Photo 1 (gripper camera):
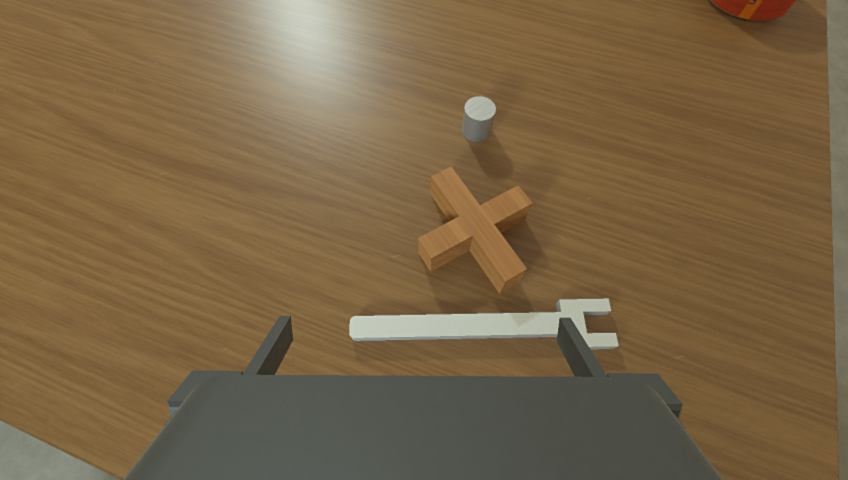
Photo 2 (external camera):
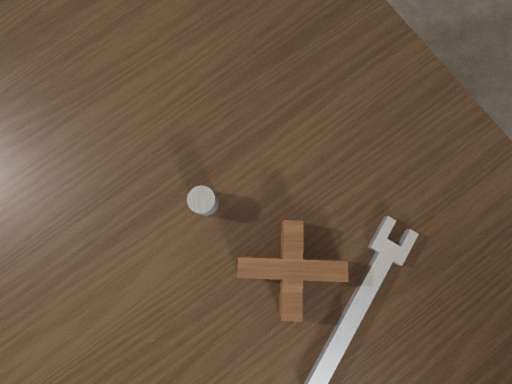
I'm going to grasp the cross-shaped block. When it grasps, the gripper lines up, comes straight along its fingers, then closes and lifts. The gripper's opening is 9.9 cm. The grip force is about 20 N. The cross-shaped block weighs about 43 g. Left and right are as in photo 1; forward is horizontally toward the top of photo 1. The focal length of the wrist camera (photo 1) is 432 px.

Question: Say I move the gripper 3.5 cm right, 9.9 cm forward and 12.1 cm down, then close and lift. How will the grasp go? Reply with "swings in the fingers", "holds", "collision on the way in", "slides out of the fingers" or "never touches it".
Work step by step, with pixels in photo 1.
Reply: Open fingertips: (404, 233) and (541, 234)
Their height above the table: 1.3 cm
Way in: clear.
The fingers overlap it by 2.3 cm from their tips.
Width at the pads: 6.6 cm
Once gripped, the pads press on it about 20° from head-on.
Weight: about 43 g
Center of mass: (474, 228)
The pads can hold that.
Answer: holds
